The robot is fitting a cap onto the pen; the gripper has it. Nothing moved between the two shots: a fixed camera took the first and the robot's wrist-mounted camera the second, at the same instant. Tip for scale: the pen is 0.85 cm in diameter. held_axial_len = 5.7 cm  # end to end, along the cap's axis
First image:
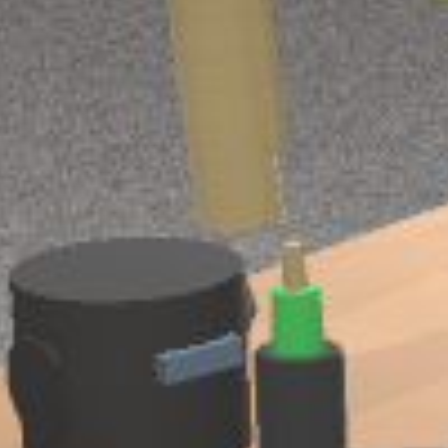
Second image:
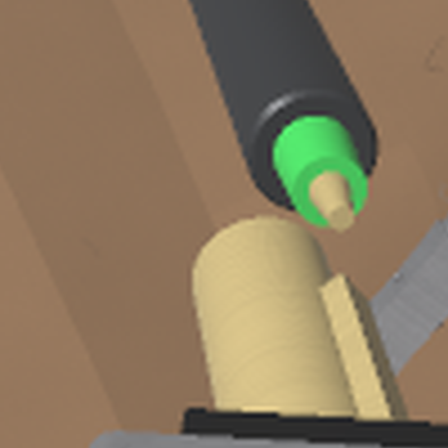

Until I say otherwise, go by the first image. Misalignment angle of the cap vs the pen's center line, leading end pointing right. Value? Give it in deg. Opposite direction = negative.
+4.6
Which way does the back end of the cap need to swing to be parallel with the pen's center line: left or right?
Right
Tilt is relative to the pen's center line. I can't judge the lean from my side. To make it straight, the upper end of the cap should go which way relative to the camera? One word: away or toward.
away
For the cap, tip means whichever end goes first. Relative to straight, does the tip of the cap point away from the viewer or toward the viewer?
away
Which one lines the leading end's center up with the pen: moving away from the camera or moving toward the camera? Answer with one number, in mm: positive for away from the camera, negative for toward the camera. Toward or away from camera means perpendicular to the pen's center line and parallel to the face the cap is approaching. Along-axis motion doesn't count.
-5.4
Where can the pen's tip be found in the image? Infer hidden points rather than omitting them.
(293, 244)
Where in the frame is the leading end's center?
(241, 220)
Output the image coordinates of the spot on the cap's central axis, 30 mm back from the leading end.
(215, 29)
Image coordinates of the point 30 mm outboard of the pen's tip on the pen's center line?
(284, 50)
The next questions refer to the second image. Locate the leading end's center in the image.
(260, 276)
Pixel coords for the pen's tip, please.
(341, 218)
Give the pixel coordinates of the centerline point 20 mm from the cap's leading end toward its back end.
(290, 393)
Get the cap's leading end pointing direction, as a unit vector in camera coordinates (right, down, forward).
[-0.14, -0.53, 0.84]
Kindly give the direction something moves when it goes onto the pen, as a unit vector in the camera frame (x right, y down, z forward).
[-0.14, -0.45, 0.88]
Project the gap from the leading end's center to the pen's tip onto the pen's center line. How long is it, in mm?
2.8 mm
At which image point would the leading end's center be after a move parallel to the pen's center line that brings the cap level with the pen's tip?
(256, 264)
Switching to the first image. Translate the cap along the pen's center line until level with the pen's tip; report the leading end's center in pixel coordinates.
(242, 237)
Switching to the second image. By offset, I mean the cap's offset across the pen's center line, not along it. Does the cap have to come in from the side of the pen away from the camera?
Yes
